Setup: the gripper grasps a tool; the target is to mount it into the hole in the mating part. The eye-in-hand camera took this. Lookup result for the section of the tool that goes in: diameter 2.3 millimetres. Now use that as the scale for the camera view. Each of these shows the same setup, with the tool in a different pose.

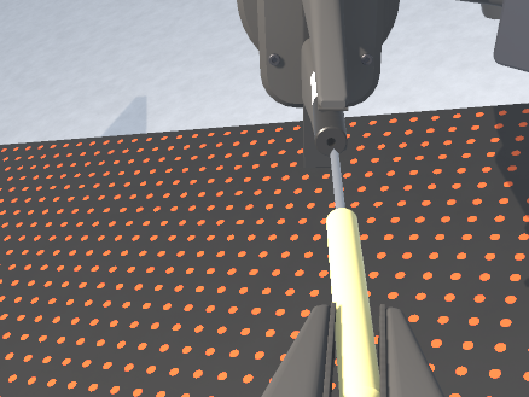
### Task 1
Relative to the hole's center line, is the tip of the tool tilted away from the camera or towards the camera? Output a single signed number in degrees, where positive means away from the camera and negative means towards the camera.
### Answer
0.0
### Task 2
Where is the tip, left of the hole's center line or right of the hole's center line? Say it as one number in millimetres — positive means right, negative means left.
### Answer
1
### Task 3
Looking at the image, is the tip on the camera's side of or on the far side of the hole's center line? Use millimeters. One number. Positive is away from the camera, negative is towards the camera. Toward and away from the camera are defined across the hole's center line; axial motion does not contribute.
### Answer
-1
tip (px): (333, 149)

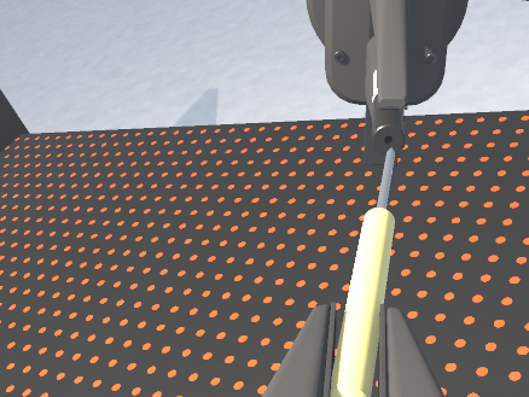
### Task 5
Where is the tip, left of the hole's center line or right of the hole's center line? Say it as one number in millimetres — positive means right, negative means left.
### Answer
1
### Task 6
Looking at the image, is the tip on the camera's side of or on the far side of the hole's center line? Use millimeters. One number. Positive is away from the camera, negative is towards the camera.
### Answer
-2
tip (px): (391, 148)

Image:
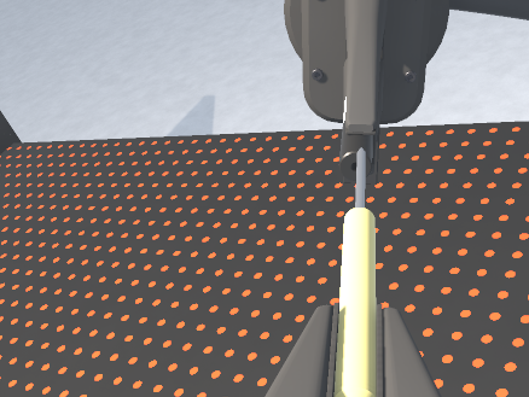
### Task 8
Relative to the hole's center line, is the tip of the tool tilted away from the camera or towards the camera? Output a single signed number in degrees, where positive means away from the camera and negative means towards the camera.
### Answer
-0.5
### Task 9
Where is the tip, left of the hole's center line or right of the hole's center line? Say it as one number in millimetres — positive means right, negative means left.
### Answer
1
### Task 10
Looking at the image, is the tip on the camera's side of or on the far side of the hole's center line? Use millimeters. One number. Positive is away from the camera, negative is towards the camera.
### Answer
-6
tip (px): (361, 147)

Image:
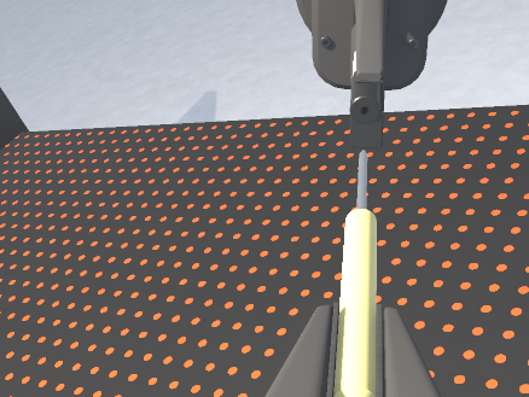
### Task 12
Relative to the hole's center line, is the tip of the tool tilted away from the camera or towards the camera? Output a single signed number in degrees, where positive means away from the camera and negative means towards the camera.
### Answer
0.0
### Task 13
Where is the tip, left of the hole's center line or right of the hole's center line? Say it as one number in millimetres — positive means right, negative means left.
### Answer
0
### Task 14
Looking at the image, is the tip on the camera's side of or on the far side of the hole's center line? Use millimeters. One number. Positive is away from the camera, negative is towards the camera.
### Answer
0
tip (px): (363, 149)

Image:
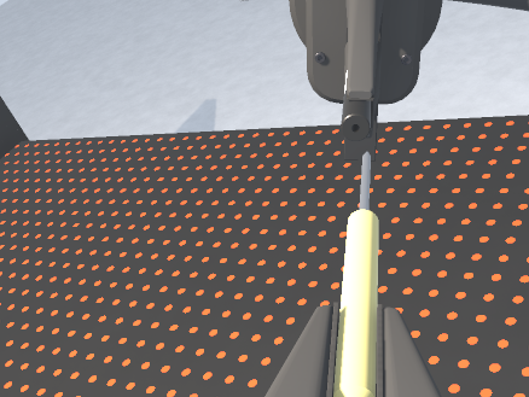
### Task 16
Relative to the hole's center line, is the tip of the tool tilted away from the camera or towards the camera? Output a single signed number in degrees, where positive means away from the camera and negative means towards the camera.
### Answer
-0.1
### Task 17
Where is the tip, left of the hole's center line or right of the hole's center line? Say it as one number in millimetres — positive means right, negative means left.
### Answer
4
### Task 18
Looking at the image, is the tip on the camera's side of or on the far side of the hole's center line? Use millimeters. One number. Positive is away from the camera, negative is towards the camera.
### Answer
-6
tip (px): (367, 151)

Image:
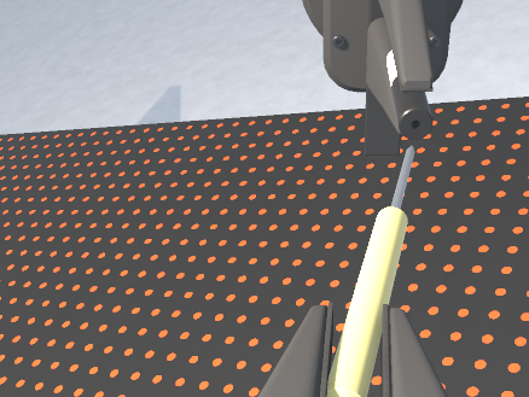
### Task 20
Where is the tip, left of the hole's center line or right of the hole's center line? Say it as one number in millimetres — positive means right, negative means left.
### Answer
-2
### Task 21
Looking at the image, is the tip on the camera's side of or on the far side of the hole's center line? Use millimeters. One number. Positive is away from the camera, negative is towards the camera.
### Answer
6
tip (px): (412, 145)

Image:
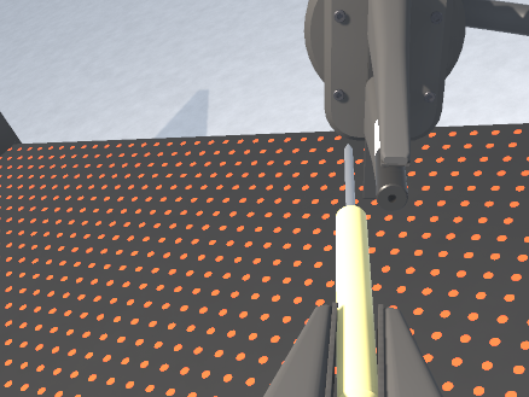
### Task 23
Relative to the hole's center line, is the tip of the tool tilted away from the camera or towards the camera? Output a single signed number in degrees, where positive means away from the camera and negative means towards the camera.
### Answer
-0.6
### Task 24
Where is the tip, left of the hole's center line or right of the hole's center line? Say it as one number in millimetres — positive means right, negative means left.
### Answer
-12
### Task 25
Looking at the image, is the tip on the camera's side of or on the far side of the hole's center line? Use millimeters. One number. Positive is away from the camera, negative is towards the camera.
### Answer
-19
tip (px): (348, 144)

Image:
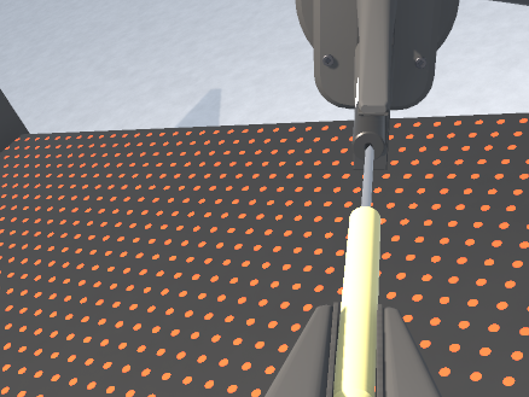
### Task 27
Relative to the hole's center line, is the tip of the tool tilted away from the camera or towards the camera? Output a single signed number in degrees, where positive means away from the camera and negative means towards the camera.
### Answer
-0.6
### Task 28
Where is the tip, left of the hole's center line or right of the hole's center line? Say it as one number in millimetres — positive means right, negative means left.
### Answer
0
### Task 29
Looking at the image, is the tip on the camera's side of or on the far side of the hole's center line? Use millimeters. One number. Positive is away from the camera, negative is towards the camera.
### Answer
-3
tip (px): (370, 145)
